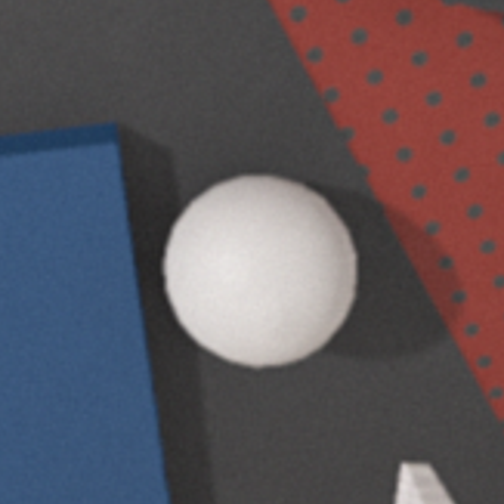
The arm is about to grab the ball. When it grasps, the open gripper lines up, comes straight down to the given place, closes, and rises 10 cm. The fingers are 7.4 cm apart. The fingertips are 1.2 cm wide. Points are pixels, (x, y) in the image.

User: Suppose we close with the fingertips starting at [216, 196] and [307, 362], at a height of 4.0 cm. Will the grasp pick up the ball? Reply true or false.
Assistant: true
